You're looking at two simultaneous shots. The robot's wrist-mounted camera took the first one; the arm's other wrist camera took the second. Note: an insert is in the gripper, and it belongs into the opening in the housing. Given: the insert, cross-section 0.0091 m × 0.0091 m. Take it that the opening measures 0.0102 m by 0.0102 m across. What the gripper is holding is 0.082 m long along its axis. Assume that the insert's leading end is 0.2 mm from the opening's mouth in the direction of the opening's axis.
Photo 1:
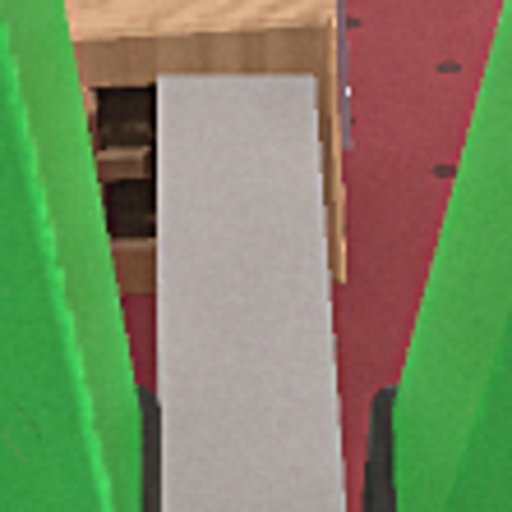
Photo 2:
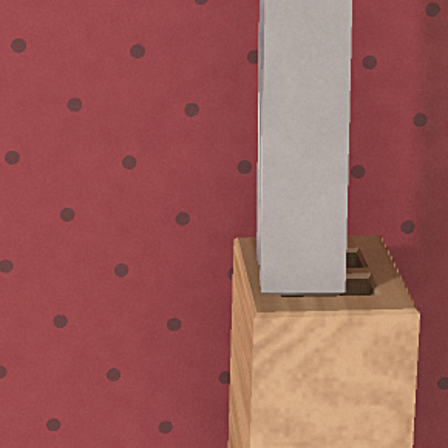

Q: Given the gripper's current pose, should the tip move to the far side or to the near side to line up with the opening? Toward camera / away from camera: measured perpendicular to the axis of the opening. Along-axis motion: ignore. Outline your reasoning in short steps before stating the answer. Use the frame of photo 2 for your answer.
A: Photo 2: tip at (299, 276), opening at (321, 271)
Photo 1: tip at (234, 139), opening at (187, 164)
Let g be the gap along the axis, d the offset away from photo 2's camera, and s the offset to the right in photo 2
s ≈ -2.5 mm
In photo 2 it looks -0.8 mm out along the axis: 0.89 g + 0.46 d = -0.8
In photo 1 it looks -1.5 mm out along the axis: 0.49 g + 0.87 d - 0.09 s = -1.5
Solving: g = 0.2 mm, d = -2.1 mm
So: Far side
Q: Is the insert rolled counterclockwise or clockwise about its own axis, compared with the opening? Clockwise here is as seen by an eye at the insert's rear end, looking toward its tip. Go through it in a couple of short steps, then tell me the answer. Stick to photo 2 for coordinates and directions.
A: Across its tip, its midline runs from (264, 276) to (334, 276)
Matched to the opening, that would run from (264, 278) to (334, 275)
So it's rolled about 5° clockwise
So: Clockwise
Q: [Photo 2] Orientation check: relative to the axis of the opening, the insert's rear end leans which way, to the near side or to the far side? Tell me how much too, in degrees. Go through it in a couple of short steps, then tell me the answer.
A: If it were straight, the insert would be seen about 62° from end-on
It's seen about 62° from end-on
Its rear end leans 62 - 62 = 0°
So: 0°
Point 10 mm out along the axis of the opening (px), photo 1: (185, 252)
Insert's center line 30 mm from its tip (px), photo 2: (304, 18)
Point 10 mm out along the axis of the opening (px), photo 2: (325, 188)
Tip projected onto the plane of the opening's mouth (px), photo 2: (299, 278)
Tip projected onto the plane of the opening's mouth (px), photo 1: (234, 137)
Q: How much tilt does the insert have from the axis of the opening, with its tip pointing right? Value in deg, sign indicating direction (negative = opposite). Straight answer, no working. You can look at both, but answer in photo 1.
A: -1
